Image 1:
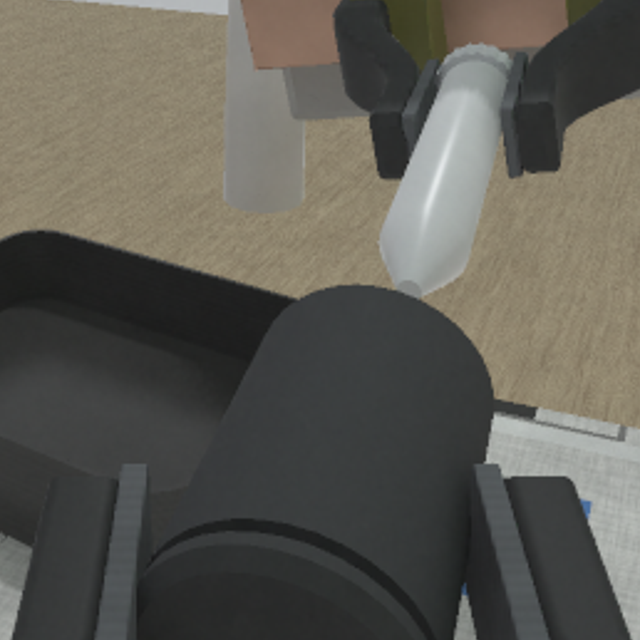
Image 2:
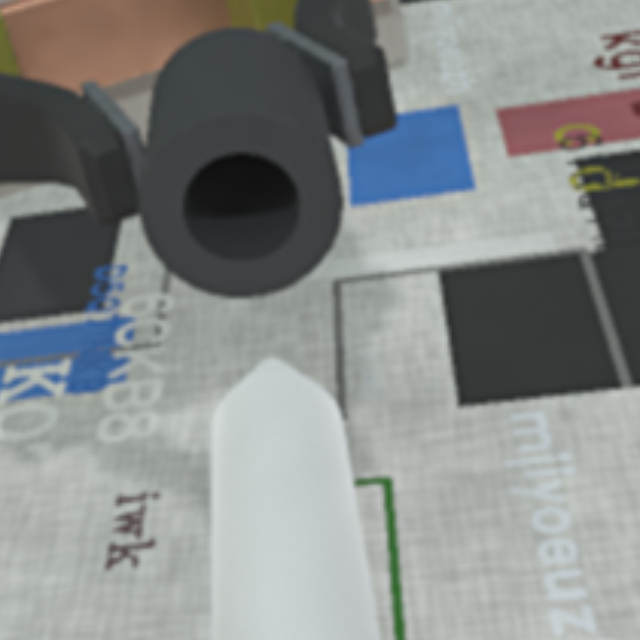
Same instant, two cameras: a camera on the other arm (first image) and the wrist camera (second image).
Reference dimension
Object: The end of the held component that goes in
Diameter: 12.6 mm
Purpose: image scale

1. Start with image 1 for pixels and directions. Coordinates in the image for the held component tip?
(409, 290)
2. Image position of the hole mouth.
(373, 386)
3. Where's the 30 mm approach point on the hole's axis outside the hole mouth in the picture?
(421, 245)
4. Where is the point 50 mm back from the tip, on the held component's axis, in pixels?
(461, 135)
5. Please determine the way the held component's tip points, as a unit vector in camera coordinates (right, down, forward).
[-0.30, 0.37, -0.88]
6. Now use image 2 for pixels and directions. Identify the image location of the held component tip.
(272, 371)
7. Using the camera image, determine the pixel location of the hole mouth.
(241, 207)
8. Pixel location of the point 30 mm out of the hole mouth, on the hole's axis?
(248, 323)
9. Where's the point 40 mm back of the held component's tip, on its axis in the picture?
(295, 635)
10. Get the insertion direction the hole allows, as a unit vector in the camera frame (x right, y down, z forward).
[0.01, -0.35, 0.94]
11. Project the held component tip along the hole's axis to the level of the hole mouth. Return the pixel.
(261, 252)
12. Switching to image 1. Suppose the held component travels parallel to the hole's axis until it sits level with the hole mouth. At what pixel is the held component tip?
(361, 433)
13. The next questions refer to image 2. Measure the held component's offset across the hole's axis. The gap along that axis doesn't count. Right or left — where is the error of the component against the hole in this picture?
Right
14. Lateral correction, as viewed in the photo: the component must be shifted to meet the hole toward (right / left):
Left
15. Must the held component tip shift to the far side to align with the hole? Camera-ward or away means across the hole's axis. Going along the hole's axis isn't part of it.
No
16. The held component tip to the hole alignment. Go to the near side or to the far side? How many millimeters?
Near side, 6.2 mm
